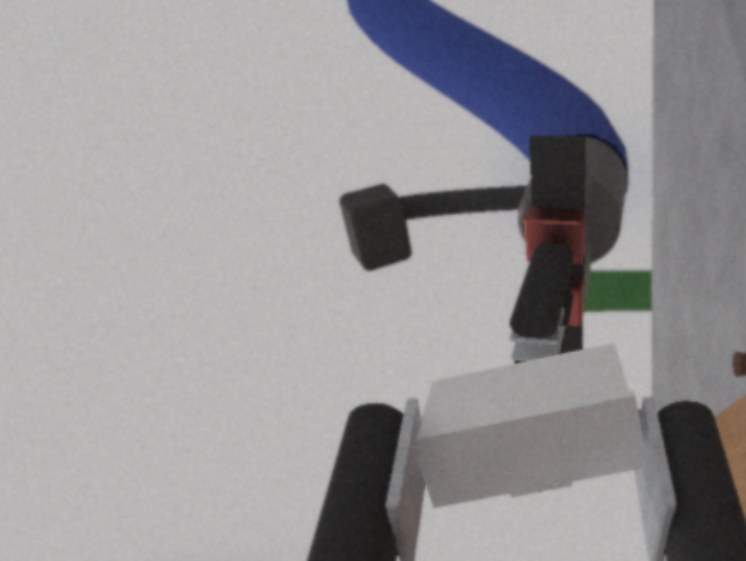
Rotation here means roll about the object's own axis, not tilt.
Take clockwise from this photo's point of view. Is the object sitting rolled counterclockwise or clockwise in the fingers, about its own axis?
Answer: Counterclockwise
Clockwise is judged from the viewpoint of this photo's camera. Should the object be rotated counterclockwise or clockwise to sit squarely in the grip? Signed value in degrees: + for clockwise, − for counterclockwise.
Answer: 13
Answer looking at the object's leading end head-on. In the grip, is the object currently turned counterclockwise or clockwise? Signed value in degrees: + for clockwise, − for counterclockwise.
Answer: 13
